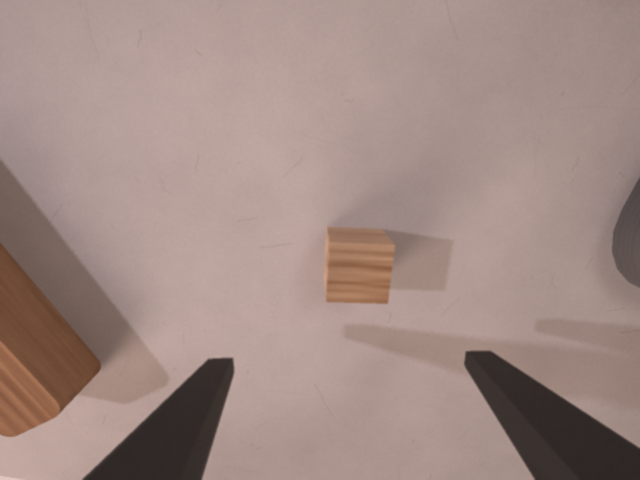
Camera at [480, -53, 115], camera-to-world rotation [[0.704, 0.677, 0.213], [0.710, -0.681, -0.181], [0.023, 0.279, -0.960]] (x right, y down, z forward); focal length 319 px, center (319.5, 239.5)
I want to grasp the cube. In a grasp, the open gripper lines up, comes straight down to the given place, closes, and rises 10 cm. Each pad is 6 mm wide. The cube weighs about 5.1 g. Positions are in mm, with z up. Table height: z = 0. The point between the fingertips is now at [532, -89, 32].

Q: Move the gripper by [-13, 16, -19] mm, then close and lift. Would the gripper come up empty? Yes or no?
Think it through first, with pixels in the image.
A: Open fingertips: [248, 274] and [454, 270]
Their height above the table: 14 mm
Way in: clear.
The fingers overlap it by 7 mm from their tips.
Width at the pads: 20 mm
Once gripped, the pads press on it head-on.
Weight: about 5.1 g
Center of mass: [355, 263], 2 mm horizontally from the middle of where it's gripped
The pads can hold that.
Answer: No
